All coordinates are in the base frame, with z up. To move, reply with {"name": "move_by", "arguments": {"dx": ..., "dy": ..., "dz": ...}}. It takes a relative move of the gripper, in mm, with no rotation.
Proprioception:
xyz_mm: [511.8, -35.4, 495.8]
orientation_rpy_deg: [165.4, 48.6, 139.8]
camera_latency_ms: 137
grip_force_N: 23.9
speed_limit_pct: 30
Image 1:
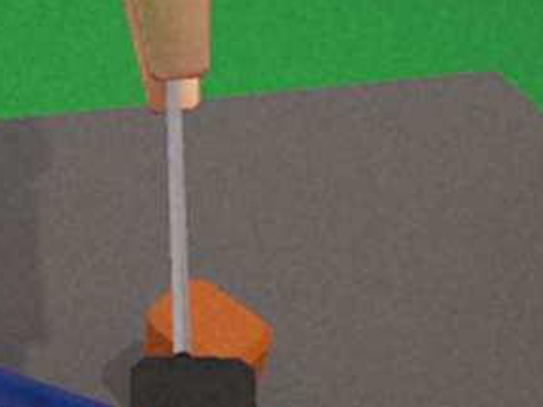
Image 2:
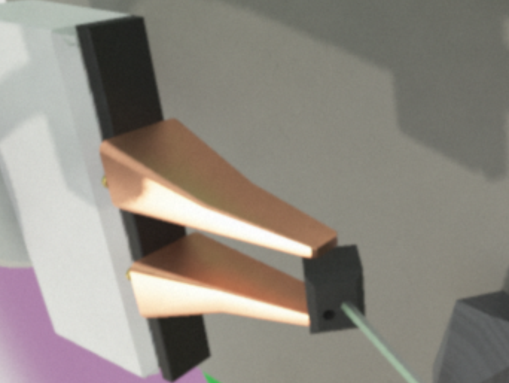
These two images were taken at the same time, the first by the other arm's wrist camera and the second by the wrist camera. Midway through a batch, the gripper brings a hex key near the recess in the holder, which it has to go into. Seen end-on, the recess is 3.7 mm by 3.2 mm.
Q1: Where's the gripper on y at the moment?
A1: -35.4
